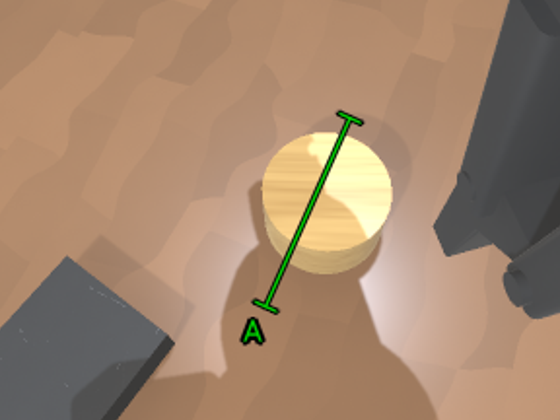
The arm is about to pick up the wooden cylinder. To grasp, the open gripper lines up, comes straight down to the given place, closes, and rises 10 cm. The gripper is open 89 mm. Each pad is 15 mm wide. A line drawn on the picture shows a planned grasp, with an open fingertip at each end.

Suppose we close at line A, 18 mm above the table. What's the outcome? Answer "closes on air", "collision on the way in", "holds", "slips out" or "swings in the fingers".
holds
